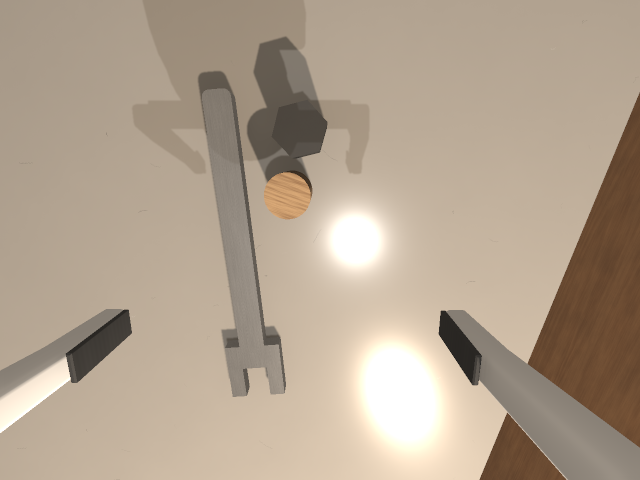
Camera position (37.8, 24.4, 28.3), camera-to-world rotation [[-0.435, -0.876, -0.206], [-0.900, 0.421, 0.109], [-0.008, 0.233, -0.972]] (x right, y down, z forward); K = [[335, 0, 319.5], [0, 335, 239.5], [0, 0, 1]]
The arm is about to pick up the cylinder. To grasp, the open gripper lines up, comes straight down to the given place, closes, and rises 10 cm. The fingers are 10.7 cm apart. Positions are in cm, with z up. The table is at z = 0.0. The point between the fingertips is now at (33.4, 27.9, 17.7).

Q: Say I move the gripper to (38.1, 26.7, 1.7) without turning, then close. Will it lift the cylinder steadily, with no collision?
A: No.

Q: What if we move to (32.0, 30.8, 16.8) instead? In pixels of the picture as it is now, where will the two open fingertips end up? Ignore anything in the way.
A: (102, 370) and (376, 371)

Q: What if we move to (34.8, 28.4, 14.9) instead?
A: (140, 267) and (394, 268)
